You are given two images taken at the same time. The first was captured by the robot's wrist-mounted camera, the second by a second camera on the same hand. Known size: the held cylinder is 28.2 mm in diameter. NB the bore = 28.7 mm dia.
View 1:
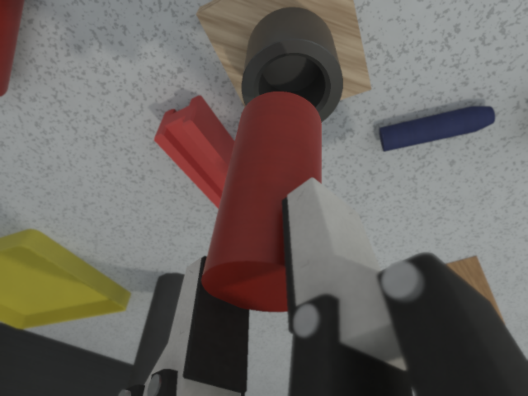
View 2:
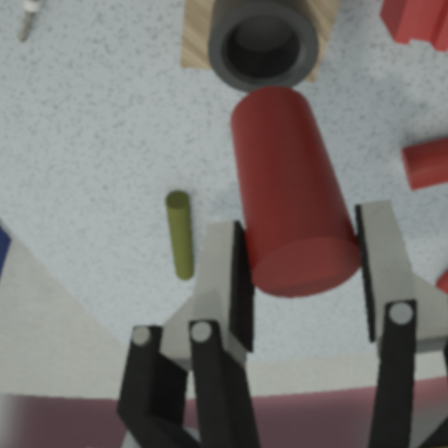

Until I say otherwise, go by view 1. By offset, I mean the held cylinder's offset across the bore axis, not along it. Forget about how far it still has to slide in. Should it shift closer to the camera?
No

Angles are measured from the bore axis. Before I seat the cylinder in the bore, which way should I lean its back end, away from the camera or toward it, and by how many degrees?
Toward the camera, by 4 degrees.

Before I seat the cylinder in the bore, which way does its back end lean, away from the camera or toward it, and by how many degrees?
Away from the camera, by 4 degrees.

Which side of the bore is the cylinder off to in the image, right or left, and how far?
Left, 5 mm

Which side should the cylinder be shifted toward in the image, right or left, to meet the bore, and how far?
Right, 5 mm

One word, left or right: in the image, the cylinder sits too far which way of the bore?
left

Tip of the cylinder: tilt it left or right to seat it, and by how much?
Left by 4°

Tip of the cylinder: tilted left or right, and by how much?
Right by 4°

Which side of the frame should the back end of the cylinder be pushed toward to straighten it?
Right
